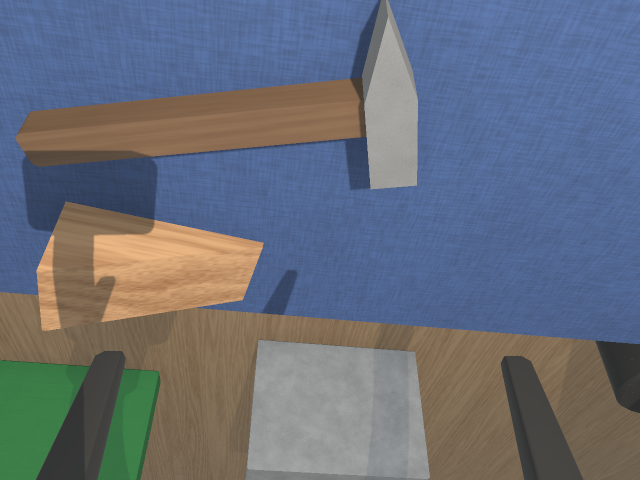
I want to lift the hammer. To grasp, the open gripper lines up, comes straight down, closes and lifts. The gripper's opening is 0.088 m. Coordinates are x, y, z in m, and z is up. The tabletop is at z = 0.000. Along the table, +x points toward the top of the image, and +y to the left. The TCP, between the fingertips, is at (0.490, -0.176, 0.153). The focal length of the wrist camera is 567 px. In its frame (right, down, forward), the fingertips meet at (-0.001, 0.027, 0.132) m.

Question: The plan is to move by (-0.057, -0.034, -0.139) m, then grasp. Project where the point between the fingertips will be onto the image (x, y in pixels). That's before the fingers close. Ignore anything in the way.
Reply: (391, 154)

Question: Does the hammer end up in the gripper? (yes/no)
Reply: yes

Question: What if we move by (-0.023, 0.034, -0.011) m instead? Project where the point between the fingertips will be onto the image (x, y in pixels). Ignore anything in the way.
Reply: (193, 362)

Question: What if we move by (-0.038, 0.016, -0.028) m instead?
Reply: (265, 338)

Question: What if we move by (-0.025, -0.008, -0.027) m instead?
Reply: (344, 319)

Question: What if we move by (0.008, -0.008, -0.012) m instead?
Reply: (347, 295)

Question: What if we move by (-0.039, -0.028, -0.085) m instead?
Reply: (391, 212)

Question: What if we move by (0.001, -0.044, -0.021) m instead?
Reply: (485, 283)

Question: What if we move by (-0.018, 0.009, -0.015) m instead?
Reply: (281, 341)
